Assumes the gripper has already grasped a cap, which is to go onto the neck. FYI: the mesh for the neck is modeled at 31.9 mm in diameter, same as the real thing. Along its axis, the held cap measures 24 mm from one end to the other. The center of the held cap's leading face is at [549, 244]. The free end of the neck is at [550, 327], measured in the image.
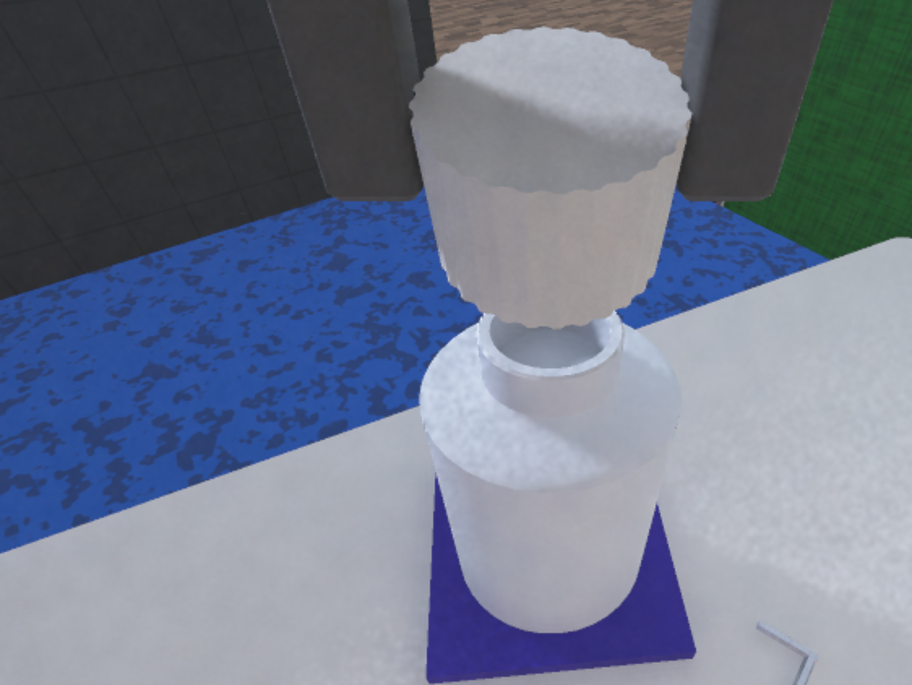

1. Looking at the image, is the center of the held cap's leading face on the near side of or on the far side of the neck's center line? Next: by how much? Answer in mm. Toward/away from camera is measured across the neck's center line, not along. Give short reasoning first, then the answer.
Leading end at [549, 244], neck at [550, 327]
Gap along the axis ≈ 23.7 mm
Pushed straight on, it lands at [549, 351]
Its miss has a component of 23.8 px to the near side
Scale that way ≈ 3.05 px/mm
Offset = 23.8 / 3.05 = 7.8 mm
So: near side, 7.8 mm
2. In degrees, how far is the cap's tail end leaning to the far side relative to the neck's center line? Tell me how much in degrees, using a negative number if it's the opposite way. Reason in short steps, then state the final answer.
If it were straight, the cap would be seen about 60° from end-on
It's seen about 49° from end-on
Its tail end leans 60 - 49 = 11° to the near side, so its leading end points to the far side
So: -11
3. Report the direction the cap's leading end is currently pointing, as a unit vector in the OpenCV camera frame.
[-0.01, 0.46, 0.89]
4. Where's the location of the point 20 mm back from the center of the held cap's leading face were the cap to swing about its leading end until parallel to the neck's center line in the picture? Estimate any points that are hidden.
[549, 114]
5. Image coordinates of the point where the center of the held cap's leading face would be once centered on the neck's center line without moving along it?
[550, 221]
